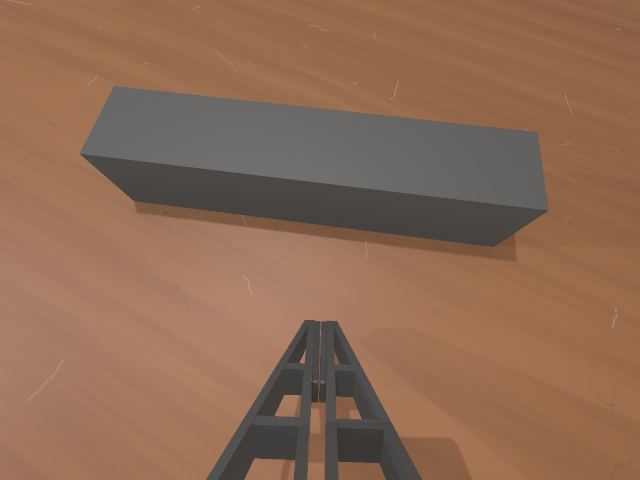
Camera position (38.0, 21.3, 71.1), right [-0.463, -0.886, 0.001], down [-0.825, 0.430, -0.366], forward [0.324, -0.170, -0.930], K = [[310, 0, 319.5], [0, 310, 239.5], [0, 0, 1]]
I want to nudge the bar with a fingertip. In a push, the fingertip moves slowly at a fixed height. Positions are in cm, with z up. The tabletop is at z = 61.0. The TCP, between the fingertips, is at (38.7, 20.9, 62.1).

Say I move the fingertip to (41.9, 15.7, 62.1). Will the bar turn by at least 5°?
Yes
